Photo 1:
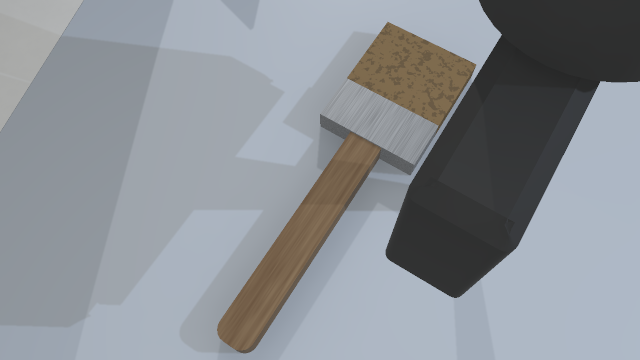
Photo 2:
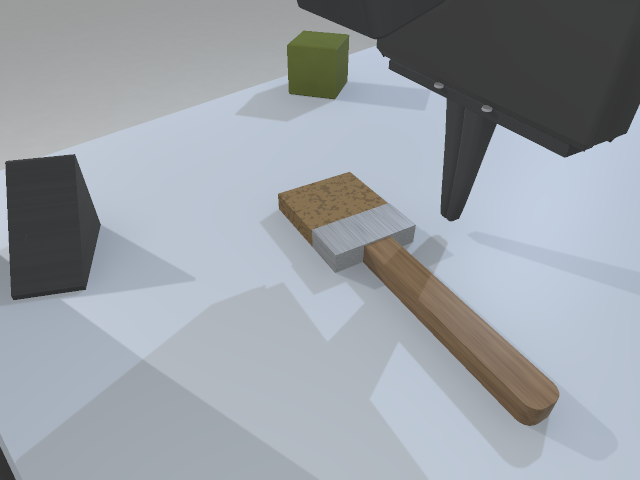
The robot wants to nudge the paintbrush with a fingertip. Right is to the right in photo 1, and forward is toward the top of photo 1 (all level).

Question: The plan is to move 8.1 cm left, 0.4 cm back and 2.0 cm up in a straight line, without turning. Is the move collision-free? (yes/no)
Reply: yes
